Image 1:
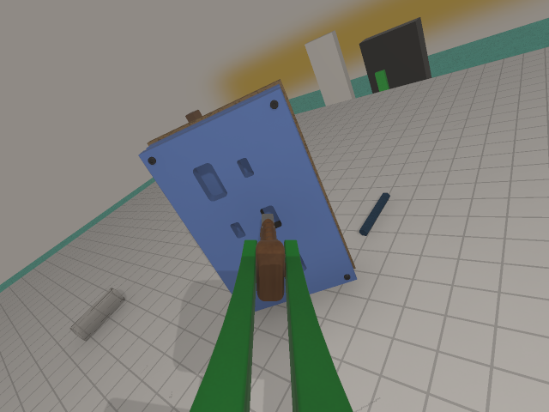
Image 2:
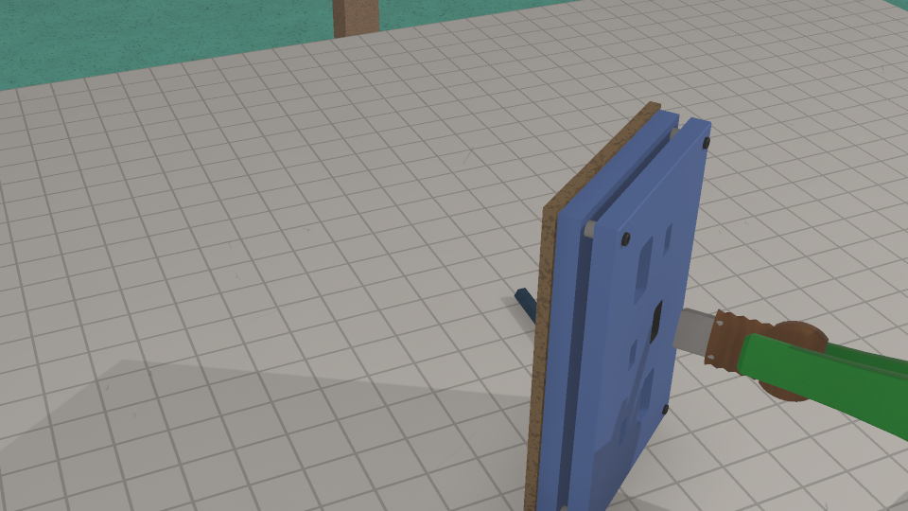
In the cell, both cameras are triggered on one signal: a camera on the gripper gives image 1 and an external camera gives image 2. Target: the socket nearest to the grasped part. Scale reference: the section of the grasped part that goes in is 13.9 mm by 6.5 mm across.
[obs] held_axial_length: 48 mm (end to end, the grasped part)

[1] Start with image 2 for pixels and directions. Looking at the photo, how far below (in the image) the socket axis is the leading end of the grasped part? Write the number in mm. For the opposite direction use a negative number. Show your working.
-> Tip at (678, 327), socket at (656, 322)
Gap along the axis ≈ 8.6 mm
Pushed straight in, it lands at (655, 319)
Its miss has a component of 2.1 px toward the top of the picture
Scale that way ≈ 2.85 px/mm
Offset = 2.1 / 2.85 = 0.7 mm
So: -0.7
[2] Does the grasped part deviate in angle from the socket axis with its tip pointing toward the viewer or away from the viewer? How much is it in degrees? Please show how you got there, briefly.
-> If it were straight, the grasped part would be seen about 78° from end-on
It's seen about 80° from end-on
Its rear end leans 80 - 78 = 2° away from the viewer, so its tip points toward the viewer
So: Toward, 2°
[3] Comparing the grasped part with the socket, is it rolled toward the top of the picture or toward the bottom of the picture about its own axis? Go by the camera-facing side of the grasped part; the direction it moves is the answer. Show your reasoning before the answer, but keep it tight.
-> Across its tip, its midline runs from (674, 345) to (683, 309)
Matched to the socket, that would run from (676, 342) to (681, 311)
So it's rolled about 24° toward the top of the picture
So: Up
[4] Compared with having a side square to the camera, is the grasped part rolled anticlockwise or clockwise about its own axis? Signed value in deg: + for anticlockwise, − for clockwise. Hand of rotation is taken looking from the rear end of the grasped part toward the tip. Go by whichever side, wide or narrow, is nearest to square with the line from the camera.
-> 13
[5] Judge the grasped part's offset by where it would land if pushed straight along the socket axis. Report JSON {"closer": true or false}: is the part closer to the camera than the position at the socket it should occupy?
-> {"closer": true}
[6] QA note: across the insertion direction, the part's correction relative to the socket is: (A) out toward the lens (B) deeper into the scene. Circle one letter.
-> B
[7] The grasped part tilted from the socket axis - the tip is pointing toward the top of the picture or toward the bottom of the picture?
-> Down
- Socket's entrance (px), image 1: (271, 217)
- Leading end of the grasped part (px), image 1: (267, 223)
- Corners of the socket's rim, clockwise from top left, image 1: (258, 209), (272, 204), (282, 225), (270, 230)
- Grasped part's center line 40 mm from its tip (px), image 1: (270, 270)
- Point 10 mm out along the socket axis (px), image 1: (271, 227)
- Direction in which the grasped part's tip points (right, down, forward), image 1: [-0.02, -0.45, 0.89]
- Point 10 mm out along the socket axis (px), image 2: (683, 330)
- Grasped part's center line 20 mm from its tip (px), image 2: (735, 343)
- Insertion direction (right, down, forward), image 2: [-0.87, -0.28, 0.41]
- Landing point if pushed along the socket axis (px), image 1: (267, 216)
